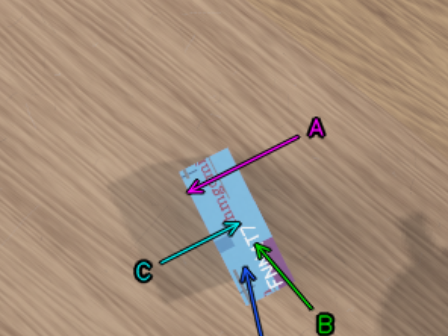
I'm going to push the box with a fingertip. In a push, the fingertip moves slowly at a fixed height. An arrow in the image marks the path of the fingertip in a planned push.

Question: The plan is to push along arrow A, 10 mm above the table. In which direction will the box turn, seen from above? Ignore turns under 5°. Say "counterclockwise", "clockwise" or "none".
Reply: counterclockwise
